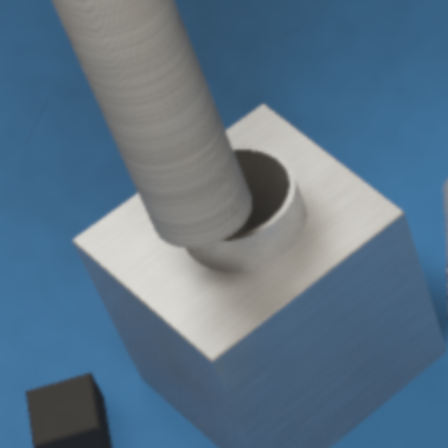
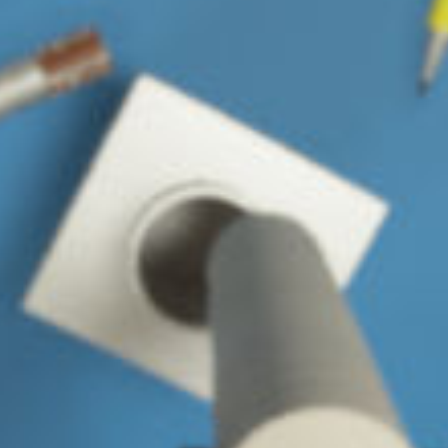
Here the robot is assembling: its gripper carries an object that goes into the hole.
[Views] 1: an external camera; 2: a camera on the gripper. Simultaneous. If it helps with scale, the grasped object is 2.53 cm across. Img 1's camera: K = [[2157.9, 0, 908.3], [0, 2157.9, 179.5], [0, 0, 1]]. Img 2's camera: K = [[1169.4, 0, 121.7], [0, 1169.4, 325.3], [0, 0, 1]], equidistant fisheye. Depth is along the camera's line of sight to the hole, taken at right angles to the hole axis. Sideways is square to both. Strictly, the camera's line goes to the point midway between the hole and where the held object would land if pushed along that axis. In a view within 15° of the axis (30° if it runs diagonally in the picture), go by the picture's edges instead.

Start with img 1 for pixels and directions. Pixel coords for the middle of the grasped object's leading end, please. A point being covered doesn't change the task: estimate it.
[202, 211]
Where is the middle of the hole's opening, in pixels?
[232, 192]
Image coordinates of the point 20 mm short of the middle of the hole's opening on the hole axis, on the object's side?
[212, 143]
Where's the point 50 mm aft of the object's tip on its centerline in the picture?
[143, 71]
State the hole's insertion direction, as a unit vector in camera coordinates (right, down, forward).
[0.01, 0.64, 0.77]
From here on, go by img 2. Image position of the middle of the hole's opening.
[204, 261]
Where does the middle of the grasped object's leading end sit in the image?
[267, 269]
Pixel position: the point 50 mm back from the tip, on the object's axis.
[283, 339]
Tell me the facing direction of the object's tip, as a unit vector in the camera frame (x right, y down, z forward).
[0.06, -0.29, 0.96]
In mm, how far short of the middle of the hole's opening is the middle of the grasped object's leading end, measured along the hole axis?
7.6 mm
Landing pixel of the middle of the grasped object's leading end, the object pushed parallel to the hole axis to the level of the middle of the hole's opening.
[263, 262]
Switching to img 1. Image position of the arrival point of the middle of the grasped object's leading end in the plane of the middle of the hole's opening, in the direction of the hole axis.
[210, 230]
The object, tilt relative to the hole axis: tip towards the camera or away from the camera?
towards
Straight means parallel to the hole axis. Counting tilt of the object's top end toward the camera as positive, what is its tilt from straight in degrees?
-5°
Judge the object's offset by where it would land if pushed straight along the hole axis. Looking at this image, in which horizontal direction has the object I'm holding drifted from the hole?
To the left.
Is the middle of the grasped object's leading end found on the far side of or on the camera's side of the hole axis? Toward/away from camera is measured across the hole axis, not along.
camera's side
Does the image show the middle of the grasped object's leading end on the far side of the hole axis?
no
